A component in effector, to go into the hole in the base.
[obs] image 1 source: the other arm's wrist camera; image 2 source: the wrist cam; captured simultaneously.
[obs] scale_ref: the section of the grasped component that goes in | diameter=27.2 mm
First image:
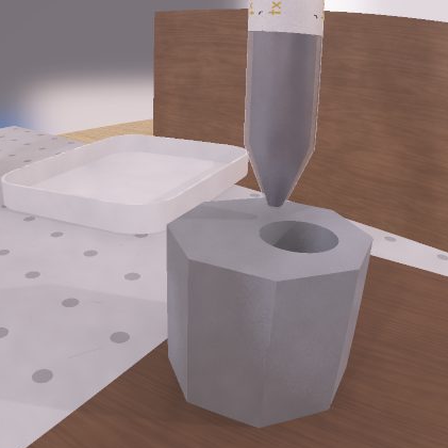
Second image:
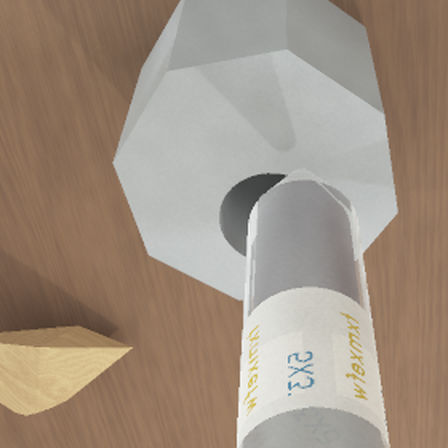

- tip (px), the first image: (275, 206)
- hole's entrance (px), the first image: (298, 235)
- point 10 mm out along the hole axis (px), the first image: (301, 210)
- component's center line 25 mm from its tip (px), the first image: (279, 144)
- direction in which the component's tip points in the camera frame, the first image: [-0.02, 0.90, 0.43]
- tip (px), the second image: (301, 180)
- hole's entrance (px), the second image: (272, 220)
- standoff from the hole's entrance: 5.3 mm
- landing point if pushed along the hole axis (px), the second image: (301, 170)
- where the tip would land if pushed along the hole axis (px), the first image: (273, 219)
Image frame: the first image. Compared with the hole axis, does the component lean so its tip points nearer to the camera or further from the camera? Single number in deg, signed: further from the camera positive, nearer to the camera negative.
0
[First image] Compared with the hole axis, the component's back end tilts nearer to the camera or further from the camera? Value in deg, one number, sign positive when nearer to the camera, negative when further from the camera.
0
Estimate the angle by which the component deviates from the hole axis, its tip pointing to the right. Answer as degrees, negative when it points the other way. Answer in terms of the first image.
1
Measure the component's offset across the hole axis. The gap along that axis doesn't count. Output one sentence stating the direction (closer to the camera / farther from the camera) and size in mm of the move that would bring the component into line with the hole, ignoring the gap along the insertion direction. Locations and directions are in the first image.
Move it 14.6 mm closer to the camera.
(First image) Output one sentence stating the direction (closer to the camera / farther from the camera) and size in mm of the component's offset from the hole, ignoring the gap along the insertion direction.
The component is 14.6 mm farther from the camera.
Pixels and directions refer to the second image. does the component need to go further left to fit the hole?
yes
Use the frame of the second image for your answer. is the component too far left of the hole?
no
